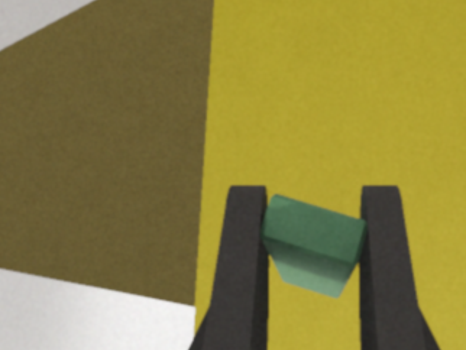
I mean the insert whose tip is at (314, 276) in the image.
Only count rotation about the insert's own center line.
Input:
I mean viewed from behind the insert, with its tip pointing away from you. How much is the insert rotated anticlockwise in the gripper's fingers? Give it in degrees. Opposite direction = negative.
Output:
-16.8
